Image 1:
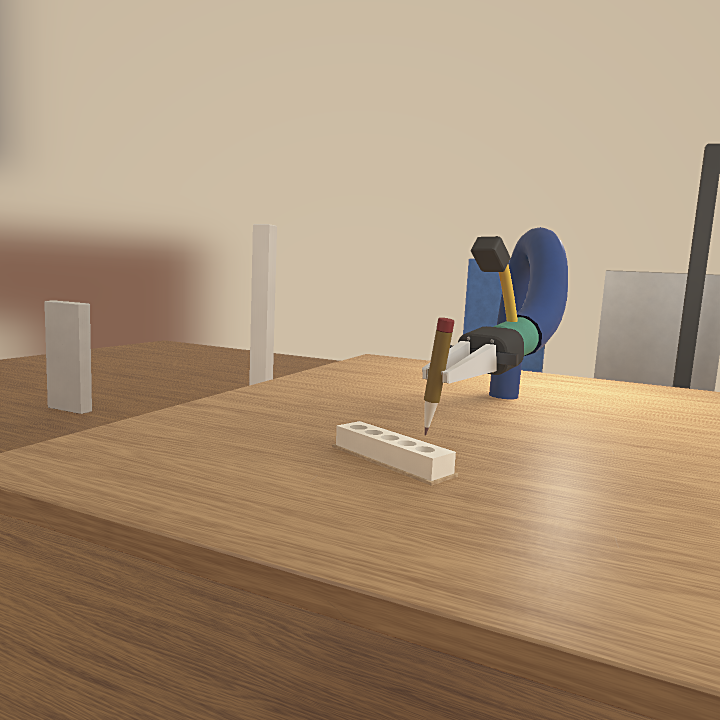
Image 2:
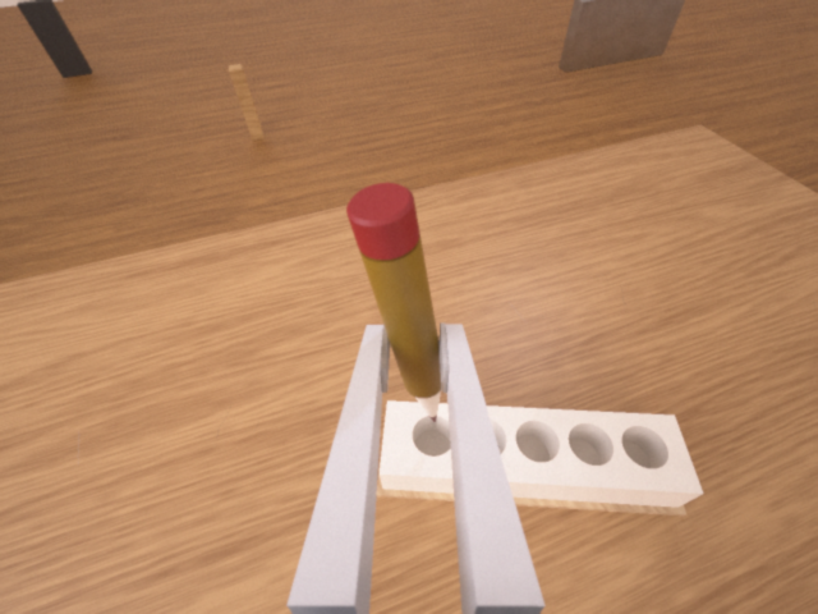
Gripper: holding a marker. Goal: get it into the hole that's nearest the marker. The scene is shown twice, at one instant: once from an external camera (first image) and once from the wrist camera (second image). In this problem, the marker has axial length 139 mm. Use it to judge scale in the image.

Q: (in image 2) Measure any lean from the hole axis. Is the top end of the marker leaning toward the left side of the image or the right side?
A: Left side
